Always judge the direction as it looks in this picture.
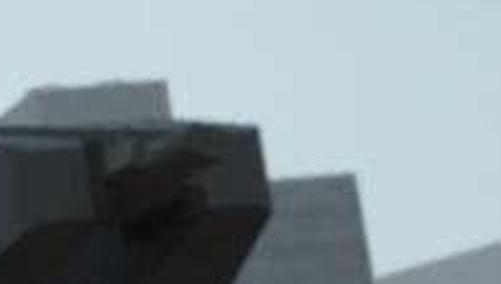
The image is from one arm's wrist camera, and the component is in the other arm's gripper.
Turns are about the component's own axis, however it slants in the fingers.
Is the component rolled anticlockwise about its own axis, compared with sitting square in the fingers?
no
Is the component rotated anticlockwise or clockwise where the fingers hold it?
clockwise
